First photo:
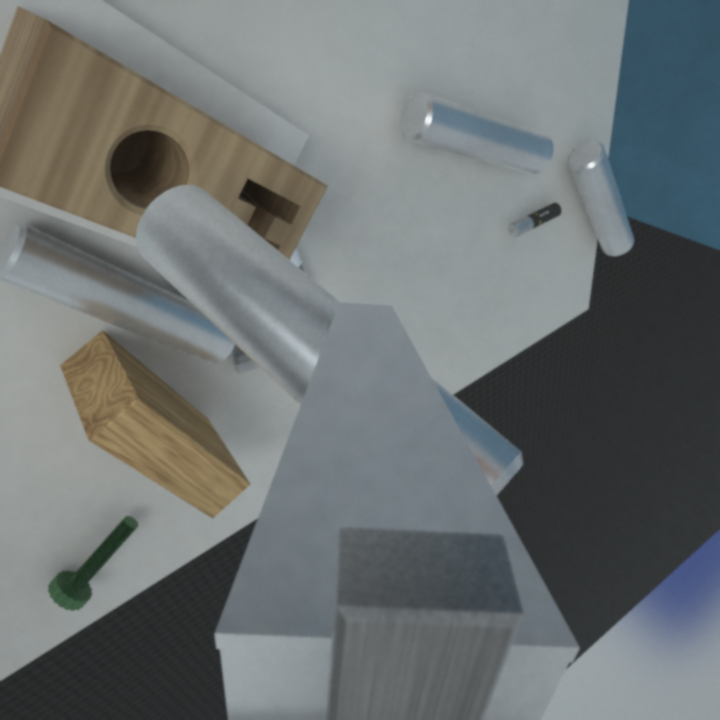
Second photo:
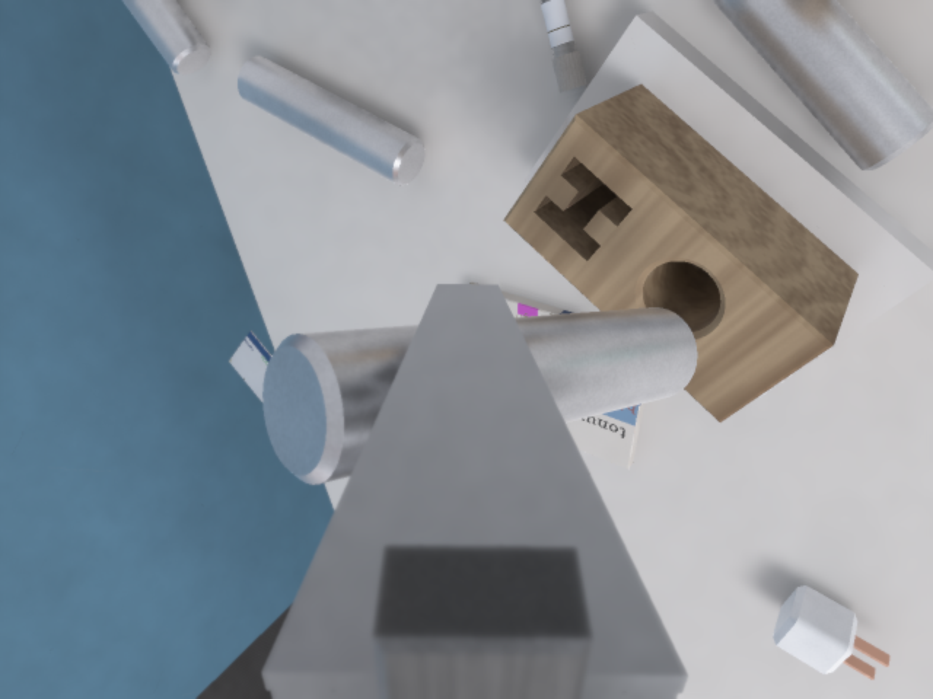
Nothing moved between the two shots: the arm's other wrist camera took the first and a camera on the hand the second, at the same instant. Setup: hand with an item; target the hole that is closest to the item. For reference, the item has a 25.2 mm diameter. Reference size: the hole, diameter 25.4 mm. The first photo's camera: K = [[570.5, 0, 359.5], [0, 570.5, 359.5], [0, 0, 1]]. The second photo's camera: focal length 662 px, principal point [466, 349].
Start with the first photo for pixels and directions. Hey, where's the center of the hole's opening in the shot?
[153, 172]
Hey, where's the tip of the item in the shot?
[172, 222]
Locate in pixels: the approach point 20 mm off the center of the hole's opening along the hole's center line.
[172, 190]
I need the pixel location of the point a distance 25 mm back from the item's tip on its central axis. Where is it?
[230, 273]
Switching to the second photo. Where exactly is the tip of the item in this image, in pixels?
[658, 352]
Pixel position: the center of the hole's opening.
[678, 300]
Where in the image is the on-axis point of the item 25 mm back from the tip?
[604, 360]
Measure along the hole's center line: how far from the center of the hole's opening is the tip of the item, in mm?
38.5 mm
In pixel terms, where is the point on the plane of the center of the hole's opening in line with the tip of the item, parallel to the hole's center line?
[700, 297]
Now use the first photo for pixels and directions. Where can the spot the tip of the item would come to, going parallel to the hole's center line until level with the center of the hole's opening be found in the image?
[134, 183]
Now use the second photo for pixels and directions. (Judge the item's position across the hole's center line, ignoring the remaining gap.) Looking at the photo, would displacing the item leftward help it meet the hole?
Yes
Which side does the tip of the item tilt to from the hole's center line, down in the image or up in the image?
Down
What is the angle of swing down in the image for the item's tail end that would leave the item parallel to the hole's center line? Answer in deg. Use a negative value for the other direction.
17
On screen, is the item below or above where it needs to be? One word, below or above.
above
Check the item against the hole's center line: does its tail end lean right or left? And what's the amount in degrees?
16° left
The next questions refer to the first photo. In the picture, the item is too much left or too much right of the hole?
Too much left
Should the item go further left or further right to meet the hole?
right
